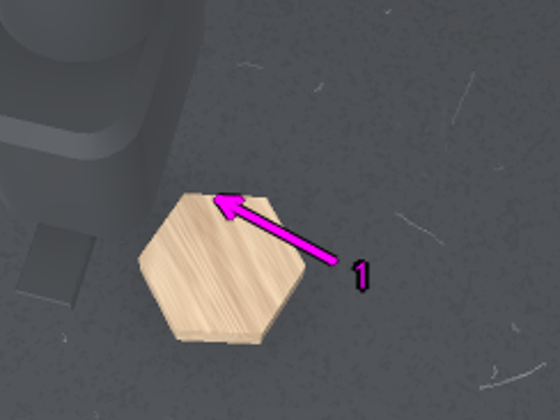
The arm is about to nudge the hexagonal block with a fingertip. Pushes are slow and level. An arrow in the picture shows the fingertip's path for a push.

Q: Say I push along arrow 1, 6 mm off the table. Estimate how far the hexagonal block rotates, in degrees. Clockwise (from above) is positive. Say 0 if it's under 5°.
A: -25
